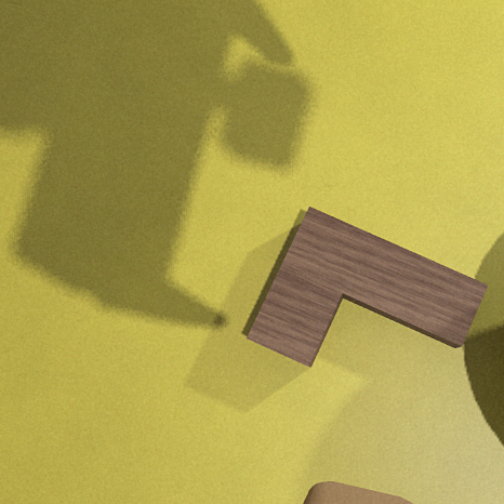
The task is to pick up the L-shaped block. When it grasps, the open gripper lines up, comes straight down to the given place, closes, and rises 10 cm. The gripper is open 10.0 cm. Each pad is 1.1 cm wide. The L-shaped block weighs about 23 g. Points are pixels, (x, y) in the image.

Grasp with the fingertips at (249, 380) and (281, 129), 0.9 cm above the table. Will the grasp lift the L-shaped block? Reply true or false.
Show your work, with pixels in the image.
Way in: clear.
The fingers overlap it by 0.5 cm from their tips.
They only catch its edge, so the first finger pushes it aside.
Answer: false
